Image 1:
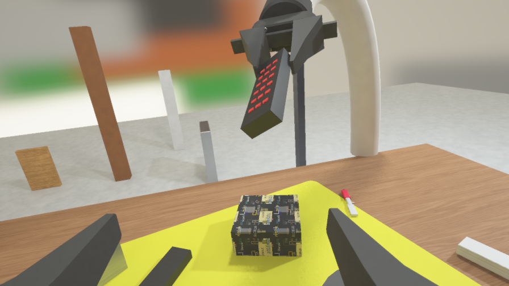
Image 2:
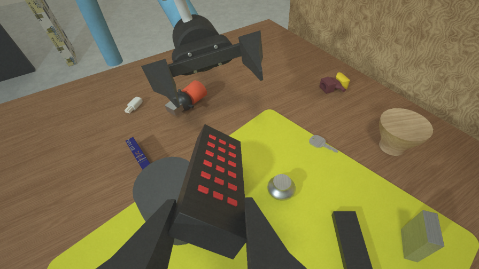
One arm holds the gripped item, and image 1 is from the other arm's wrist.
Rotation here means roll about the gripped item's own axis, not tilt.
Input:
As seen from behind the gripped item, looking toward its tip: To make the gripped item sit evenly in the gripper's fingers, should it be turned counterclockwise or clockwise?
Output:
Counterclockwise
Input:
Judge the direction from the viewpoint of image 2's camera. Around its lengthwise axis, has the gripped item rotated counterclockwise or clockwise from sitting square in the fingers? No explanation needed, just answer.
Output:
Clockwise
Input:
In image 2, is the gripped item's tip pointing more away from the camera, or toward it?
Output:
Away
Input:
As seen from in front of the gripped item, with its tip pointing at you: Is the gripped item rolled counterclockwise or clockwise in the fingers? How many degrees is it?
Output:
29° counterclockwise
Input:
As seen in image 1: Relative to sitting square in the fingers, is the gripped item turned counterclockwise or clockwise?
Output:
Counterclockwise
